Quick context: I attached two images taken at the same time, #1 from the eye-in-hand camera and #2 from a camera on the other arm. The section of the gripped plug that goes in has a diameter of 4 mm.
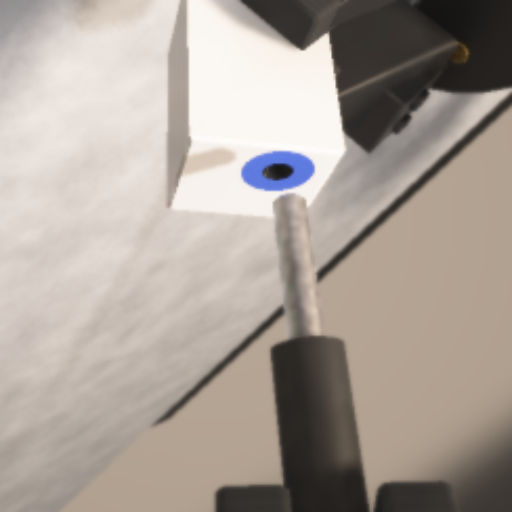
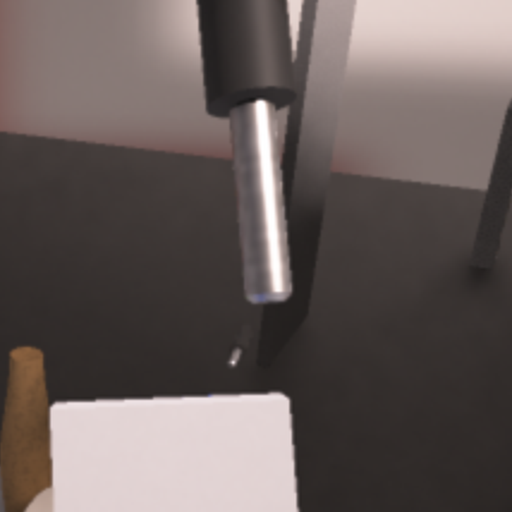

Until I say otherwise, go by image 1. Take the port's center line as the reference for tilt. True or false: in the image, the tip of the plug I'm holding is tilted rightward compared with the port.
False
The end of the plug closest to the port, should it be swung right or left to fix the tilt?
It should be swung right.
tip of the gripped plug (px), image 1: [288, 198]
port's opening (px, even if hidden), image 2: [199, 398]
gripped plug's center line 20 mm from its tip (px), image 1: [309, 365]
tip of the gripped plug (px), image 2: [269, 301]
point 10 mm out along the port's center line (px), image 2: [191, 283]
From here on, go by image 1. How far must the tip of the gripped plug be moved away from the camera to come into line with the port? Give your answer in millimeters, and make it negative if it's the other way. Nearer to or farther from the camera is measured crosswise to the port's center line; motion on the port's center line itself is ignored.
7.0
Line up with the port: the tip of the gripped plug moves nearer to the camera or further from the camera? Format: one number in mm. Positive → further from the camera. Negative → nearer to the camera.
7.0
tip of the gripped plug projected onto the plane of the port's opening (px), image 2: [276, 395]
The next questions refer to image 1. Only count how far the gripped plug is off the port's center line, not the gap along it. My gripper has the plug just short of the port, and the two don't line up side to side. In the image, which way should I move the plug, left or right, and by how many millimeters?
Left, 1.0 mm
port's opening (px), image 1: [277, 171]
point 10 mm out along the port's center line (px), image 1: [283, 238]
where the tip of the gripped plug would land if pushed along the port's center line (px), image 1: [283, 141]
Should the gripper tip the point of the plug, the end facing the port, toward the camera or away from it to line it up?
Away from it
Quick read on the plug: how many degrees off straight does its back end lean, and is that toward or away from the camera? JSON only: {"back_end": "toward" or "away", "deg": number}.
{"back_end": "away", "deg": 2.3}
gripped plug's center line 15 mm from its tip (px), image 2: [253, 136]
